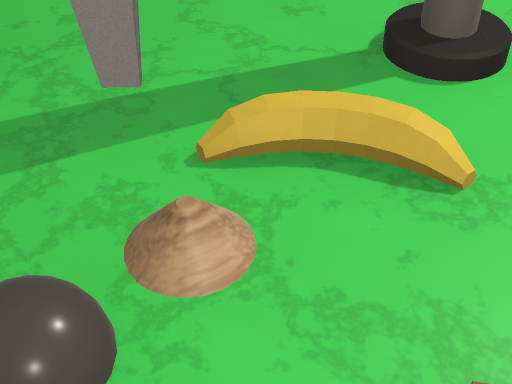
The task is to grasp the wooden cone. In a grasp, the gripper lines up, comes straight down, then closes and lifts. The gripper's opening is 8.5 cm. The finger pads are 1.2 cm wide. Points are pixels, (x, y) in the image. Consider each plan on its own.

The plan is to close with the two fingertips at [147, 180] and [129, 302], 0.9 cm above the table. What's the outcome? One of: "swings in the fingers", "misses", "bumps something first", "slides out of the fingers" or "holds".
slides out of the fingers

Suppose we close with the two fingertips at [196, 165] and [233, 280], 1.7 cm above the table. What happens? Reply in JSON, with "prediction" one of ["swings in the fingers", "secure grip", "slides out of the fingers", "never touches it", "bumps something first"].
{"prediction": "slides out of the fingers"}
